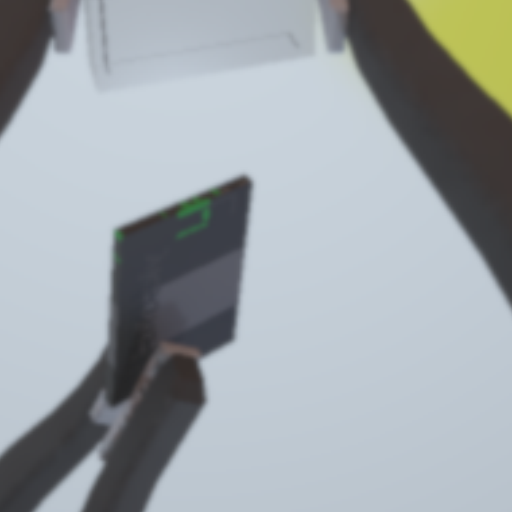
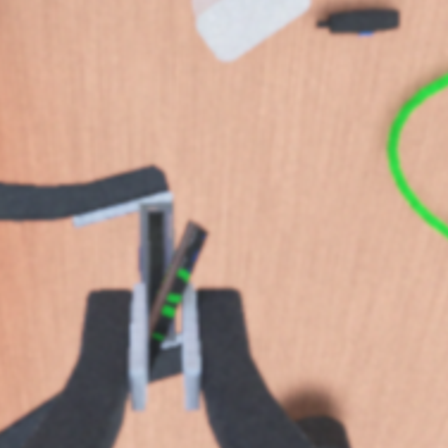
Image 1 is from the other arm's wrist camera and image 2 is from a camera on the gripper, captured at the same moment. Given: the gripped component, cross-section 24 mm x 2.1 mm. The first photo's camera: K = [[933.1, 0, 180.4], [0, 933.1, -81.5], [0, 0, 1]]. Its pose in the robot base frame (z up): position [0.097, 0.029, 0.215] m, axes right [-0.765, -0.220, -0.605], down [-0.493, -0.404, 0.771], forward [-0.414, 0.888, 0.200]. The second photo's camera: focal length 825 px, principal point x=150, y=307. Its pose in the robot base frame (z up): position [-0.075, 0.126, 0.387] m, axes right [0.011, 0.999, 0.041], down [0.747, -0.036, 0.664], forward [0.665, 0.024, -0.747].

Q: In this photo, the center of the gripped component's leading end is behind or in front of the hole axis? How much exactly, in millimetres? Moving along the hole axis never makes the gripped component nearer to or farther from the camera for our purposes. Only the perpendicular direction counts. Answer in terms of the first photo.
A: 0.5 mm behind
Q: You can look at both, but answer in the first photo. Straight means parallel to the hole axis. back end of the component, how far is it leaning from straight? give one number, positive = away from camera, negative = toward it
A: -4°
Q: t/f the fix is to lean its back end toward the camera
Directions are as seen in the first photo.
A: false
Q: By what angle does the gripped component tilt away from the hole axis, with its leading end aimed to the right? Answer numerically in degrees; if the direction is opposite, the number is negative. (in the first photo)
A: +6
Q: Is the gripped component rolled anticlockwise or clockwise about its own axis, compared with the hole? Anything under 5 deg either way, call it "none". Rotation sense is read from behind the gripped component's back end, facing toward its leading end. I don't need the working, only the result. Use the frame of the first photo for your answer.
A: Clockwise
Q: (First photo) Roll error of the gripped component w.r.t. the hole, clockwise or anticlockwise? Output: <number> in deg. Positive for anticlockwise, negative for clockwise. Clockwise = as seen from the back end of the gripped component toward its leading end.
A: -23
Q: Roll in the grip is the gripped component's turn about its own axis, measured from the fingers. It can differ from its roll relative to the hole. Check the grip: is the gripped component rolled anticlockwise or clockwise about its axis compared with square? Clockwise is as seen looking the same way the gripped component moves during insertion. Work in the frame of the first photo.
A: Clockwise
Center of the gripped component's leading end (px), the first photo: x=186, y=202
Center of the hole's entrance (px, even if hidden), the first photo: x=201, y=59
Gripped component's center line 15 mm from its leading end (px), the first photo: x=179, y=284
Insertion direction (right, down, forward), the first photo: [-0.04, -0.91, -0.42]
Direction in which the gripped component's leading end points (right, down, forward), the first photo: [0.07, -0.93, -0.36]
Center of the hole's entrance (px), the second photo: x=157, y=271
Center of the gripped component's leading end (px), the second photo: x=168, y=283
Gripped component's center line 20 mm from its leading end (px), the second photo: x=169, y=297
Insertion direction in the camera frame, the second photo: [-0.02, -0.02, 1.00]
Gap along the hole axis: 24.9 mm
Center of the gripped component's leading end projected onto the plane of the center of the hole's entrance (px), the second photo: x=163, y=284
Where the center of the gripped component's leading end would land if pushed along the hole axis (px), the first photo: x=180, y=57
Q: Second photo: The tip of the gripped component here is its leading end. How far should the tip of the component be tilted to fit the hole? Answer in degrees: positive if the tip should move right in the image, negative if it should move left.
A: -2°
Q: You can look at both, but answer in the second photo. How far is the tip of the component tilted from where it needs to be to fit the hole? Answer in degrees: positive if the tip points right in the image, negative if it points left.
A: +2°
